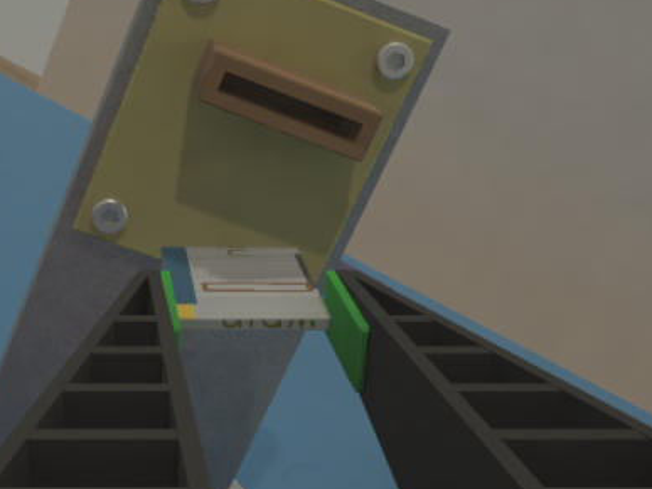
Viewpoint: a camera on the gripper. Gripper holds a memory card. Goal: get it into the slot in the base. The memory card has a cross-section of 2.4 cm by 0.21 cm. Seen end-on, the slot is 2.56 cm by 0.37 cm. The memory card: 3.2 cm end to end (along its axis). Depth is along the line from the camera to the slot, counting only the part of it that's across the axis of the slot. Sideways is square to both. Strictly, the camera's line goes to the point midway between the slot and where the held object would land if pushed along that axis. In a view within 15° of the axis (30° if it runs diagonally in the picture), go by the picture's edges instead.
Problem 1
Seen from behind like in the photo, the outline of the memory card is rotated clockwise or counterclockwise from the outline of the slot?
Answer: counterclockwise
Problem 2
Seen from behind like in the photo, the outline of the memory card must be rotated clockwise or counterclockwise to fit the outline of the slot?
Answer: clockwise
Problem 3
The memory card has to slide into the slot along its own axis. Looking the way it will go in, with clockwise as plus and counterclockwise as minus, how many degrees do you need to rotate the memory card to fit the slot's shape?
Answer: +21°
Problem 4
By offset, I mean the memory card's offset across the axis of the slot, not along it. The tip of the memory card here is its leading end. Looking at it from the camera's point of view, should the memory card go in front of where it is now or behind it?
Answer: front
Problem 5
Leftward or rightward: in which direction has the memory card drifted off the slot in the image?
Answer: Leftward
